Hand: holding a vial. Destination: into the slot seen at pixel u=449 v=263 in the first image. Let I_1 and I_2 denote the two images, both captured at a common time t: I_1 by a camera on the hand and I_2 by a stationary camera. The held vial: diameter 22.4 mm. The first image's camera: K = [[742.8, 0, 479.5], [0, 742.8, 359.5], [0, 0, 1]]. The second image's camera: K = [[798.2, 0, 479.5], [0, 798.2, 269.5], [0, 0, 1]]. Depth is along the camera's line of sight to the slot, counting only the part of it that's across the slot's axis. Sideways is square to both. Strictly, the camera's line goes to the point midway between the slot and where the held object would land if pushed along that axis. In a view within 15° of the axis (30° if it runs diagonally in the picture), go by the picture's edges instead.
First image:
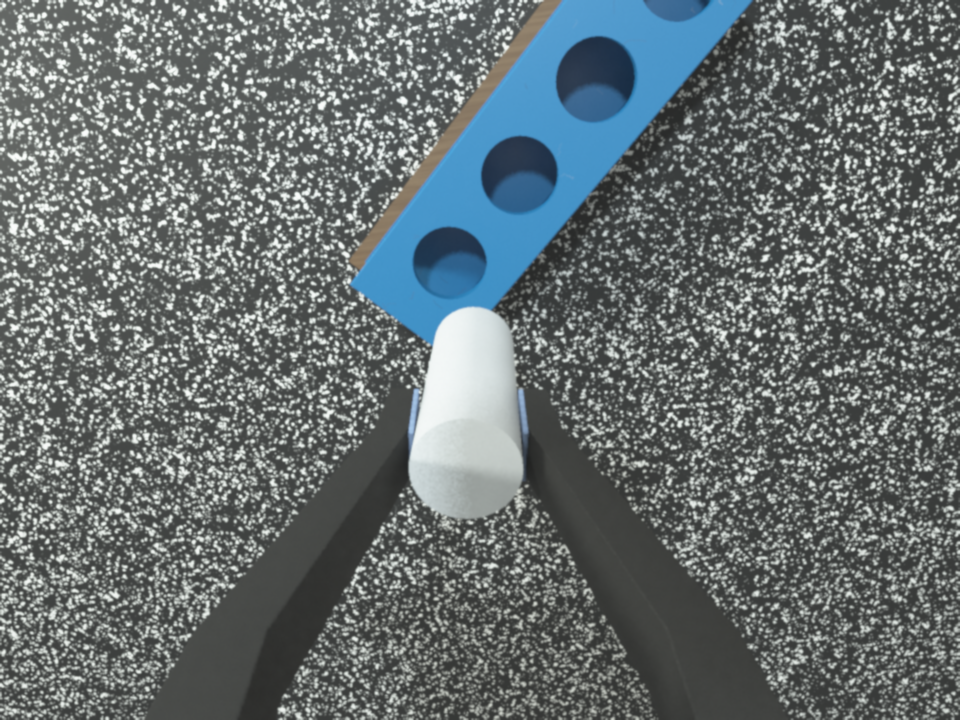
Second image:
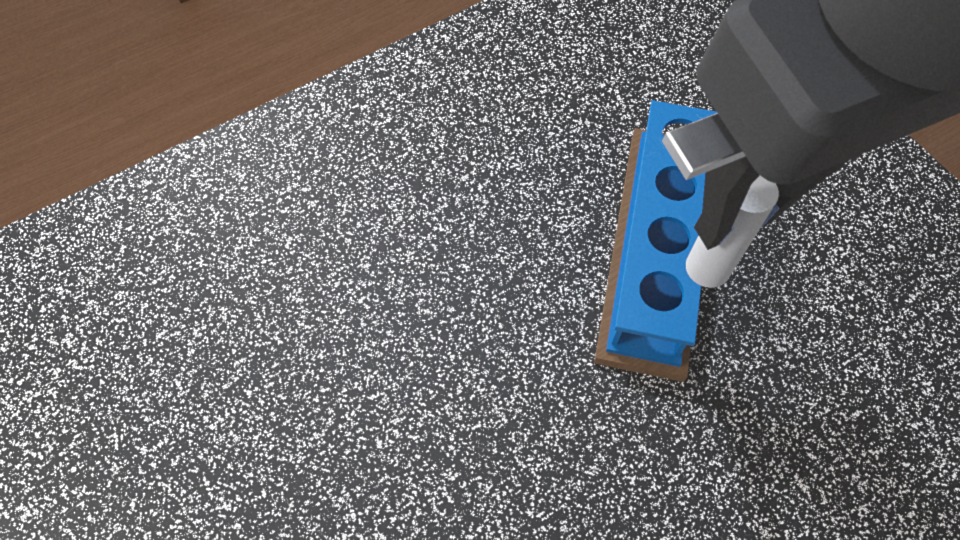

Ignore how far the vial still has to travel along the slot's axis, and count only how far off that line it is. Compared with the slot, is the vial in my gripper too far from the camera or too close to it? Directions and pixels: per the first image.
It's too far from the camera.

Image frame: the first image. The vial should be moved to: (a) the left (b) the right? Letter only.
a

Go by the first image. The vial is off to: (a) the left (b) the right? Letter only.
b
